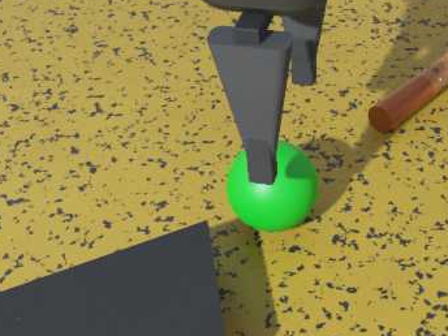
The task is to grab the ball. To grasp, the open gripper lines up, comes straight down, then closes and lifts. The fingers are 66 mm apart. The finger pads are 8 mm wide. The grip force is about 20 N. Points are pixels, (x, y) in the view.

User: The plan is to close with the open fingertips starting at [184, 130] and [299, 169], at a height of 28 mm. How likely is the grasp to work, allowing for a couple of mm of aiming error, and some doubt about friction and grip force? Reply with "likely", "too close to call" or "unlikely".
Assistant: unlikely
